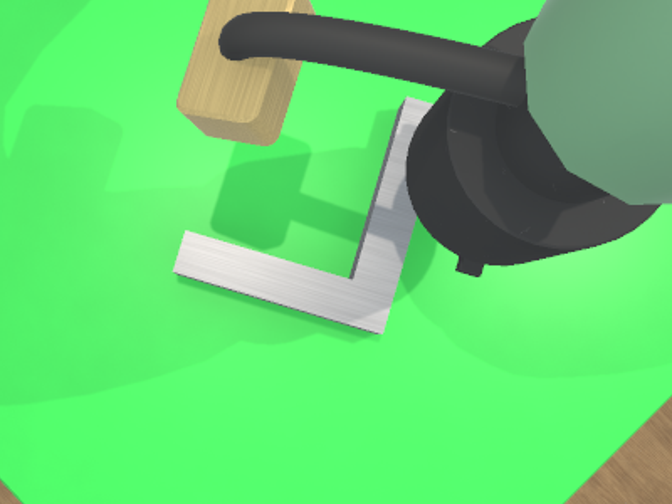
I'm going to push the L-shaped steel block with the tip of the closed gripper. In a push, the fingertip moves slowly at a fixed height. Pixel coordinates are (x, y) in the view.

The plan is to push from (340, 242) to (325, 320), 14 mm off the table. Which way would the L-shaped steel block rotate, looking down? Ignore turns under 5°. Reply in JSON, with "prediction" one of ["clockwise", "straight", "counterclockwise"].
{"prediction": "straight"}

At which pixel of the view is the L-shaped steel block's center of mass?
(336, 242)

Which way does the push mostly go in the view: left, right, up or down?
down
